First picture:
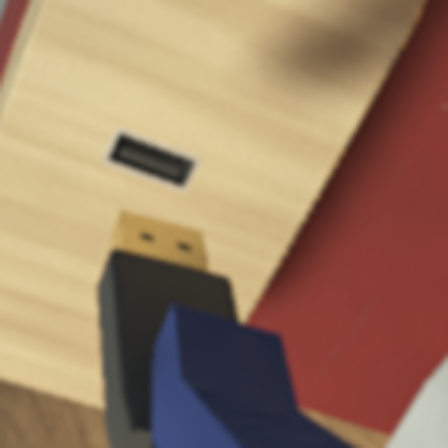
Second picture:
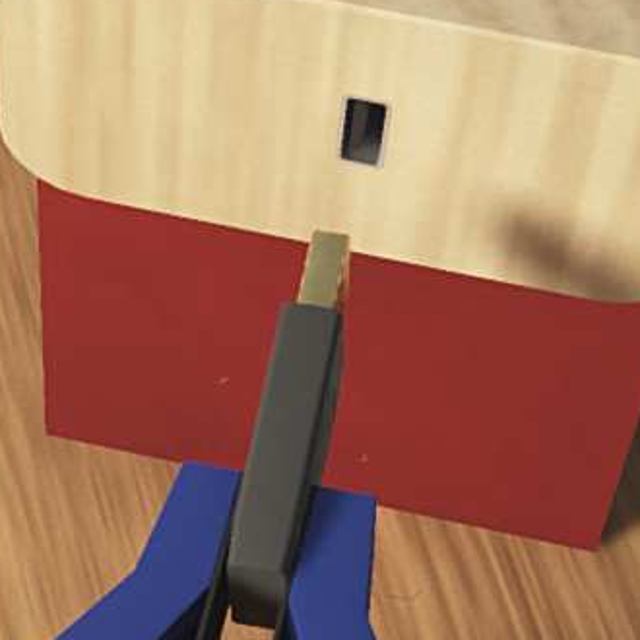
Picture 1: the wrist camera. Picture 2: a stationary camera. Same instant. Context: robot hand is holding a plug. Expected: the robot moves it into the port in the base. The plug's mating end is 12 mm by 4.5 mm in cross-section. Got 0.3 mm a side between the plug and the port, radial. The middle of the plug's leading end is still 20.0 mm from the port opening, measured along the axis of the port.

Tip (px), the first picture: (157, 233)
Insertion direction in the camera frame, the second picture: [0.24, -0.80, 0.54]
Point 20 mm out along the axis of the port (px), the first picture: (155, 232)
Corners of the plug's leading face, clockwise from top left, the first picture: (120, 208), (203, 230), (192, 256), (110, 235)
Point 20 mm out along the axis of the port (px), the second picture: (332, 256)
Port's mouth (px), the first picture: (152, 160)
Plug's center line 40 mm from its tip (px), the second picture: (269, 544)
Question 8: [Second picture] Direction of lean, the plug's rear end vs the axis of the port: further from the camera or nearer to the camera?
Further
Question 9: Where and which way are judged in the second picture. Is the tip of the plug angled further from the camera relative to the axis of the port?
No
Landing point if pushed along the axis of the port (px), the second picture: (362, 133)
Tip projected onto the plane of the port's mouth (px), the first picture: (153, 161)
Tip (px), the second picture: (331, 258)
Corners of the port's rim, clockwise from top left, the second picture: (347, 96), (387, 104), (378, 166), (339, 158)
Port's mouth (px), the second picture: (363, 132)
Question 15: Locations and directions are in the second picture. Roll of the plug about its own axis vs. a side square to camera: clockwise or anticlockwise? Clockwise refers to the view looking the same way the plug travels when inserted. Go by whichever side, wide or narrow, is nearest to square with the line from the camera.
Anticlockwise
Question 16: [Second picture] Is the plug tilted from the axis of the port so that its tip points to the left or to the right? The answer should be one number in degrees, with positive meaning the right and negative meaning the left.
-1
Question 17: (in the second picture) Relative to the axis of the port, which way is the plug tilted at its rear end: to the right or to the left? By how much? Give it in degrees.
Right, 1°
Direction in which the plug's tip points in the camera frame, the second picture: [0.22, -0.83, 0.51]
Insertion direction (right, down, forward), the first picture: [-0.05, -0.67, 0.74]
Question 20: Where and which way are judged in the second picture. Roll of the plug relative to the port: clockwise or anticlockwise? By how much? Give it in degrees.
Anticlockwise, 4°
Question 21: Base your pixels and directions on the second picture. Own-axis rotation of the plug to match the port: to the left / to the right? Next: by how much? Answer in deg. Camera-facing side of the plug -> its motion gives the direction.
Right, 4°
